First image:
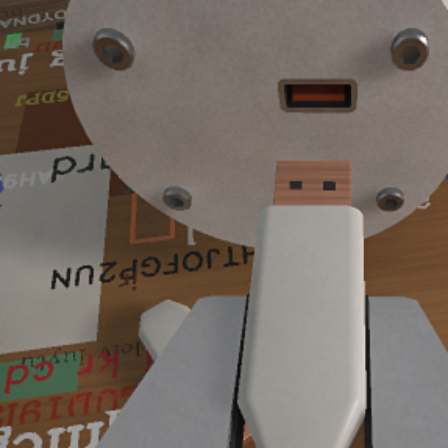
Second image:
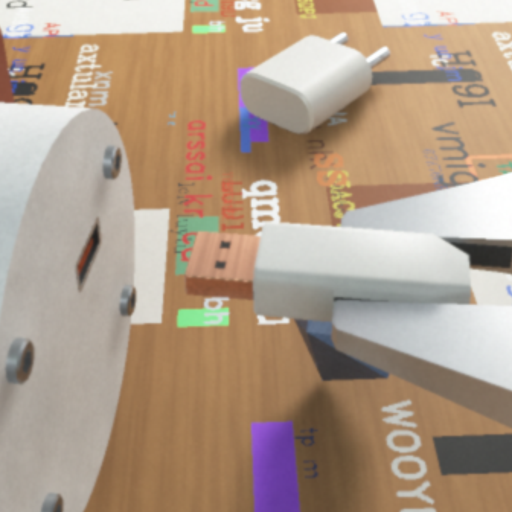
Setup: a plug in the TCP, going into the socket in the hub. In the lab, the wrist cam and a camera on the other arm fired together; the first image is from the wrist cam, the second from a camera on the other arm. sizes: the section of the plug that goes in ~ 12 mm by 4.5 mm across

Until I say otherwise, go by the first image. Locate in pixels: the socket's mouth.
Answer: (317, 96)
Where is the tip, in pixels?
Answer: (314, 170)
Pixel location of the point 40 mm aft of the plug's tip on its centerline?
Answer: (304, 399)
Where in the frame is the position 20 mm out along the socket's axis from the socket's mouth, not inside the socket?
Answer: (314, 176)
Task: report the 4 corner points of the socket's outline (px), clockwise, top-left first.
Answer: (283, 84), (351, 84), (350, 107), (286, 107)
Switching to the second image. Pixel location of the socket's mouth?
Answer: (88, 253)
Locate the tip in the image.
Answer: (191, 262)
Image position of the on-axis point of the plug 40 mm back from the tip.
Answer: (422, 280)
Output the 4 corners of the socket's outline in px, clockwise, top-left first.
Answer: (97, 221), (99, 241), (80, 287), (77, 266)
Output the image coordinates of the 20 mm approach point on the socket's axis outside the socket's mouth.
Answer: (199, 262)
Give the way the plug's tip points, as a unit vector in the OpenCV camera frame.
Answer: [-0.99, -0.05, 0.13]
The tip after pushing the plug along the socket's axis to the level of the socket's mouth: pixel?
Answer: (88, 253)
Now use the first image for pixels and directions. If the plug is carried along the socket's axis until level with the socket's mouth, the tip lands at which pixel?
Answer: (317, 96)
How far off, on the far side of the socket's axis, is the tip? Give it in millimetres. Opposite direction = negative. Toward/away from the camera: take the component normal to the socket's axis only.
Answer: 0.0
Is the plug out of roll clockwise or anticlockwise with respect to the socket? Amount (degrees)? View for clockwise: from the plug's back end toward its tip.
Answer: 0°
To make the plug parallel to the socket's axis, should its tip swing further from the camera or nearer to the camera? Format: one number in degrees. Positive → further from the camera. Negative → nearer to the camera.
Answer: 0
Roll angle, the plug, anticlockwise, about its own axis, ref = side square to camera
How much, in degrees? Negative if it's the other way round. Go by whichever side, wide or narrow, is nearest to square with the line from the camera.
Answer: 5
